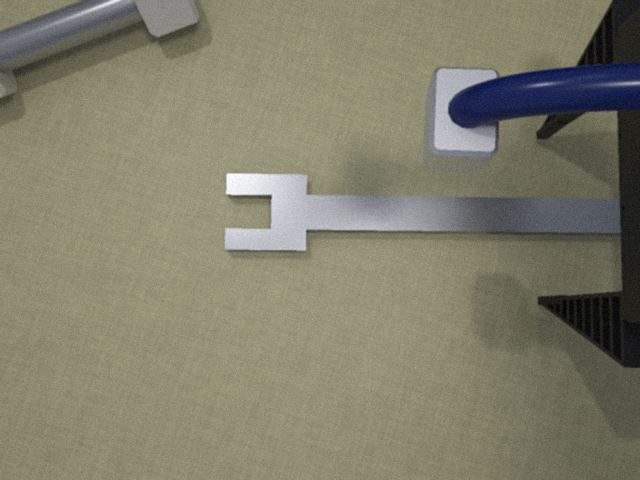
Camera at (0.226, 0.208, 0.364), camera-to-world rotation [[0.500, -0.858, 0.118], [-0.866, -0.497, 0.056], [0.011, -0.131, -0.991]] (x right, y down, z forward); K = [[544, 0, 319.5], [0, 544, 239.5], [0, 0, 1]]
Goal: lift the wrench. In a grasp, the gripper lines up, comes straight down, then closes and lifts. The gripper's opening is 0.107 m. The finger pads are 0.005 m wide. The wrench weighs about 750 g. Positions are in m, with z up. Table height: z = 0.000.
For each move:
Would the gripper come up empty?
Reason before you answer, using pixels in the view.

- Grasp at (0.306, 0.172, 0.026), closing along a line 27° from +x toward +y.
Open fingertips: (424, 315) and (428, 147)
Their height above the table: 0.026 m
Way in: clear.
Between the pads: nothing. They close 0.013 m short of it.
Answer: Yes.
